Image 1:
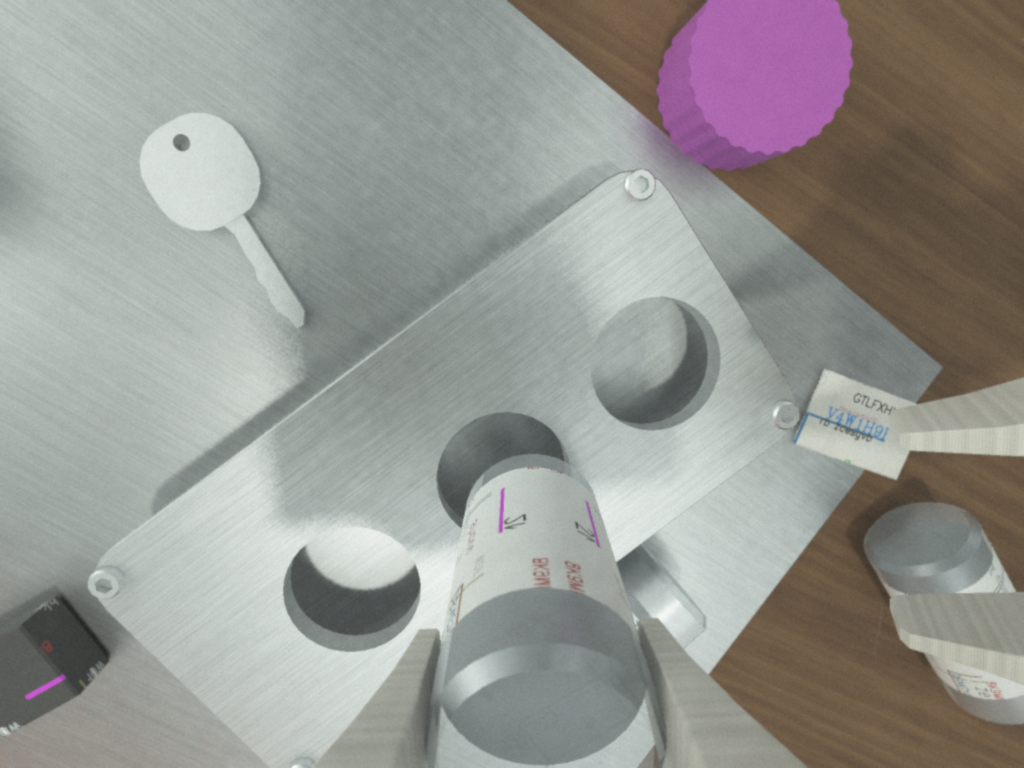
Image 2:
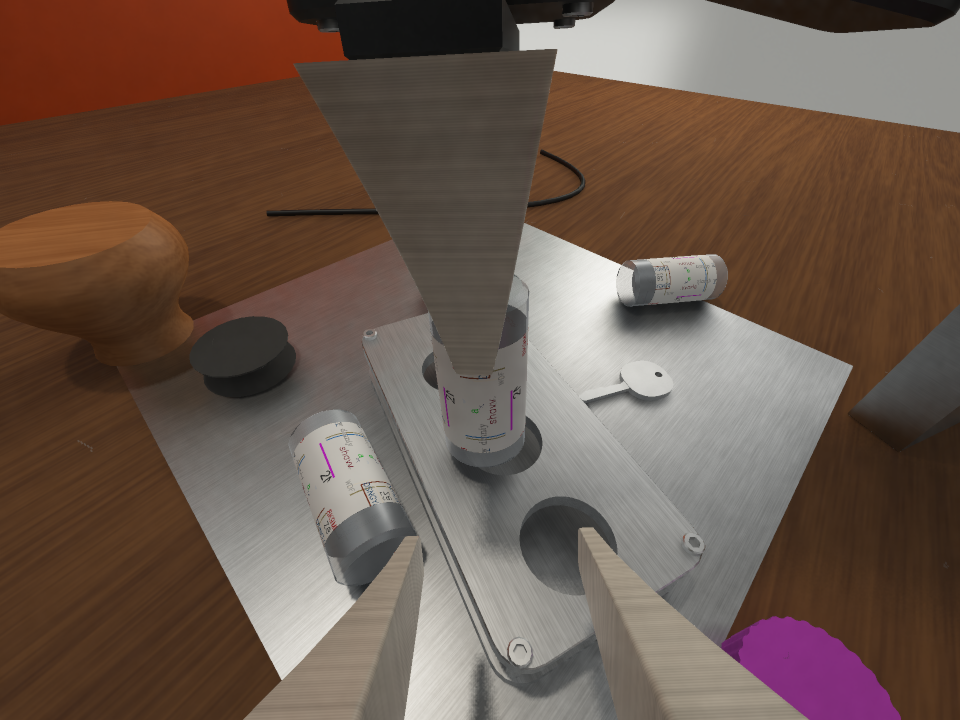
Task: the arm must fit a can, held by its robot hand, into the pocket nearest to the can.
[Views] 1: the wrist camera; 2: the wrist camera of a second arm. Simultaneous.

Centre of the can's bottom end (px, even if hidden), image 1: (531, 512)
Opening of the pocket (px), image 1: (504, 477)
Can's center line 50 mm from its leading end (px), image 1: (541, 676)
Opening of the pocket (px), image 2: (502, 439)
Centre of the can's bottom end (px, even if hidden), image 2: (485, 439)
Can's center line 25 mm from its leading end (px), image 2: (482, 388)
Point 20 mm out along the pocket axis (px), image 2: (505, 407)
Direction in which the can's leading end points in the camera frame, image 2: [0.04, 0.81, 0.59]
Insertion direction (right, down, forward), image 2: [-0.02, 0.72, 0.70]
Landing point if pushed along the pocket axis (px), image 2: (484, 448)
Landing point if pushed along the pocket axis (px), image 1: (527, 501)
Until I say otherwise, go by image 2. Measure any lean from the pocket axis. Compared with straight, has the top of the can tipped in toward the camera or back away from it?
It has tipped 8 degrees back away from the camera.
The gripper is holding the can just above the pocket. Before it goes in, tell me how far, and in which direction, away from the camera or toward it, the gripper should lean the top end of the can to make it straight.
8 degrees, toward the camera
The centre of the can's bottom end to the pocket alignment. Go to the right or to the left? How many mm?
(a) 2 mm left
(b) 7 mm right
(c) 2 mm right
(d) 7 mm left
b
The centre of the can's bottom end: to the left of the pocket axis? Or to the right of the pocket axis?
Left
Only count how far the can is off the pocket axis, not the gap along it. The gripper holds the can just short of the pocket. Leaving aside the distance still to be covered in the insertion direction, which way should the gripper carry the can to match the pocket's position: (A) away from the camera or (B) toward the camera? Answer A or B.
A
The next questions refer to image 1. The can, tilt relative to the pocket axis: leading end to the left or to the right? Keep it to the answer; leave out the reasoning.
Right
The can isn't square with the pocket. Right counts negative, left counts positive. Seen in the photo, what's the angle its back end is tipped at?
8°
